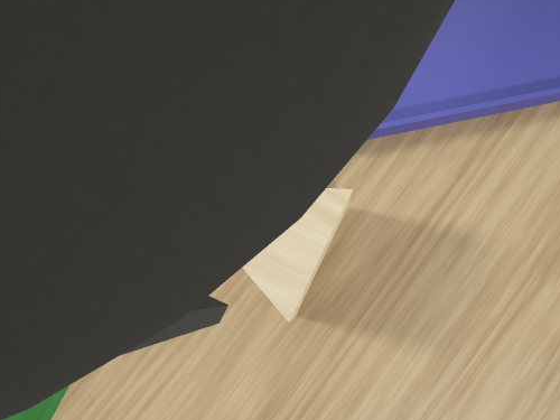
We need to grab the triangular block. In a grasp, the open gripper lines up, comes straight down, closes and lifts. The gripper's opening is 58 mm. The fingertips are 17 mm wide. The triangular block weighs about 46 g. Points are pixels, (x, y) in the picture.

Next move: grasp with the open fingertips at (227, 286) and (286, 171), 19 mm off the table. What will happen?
It's held firmly, and lifts cleanly.
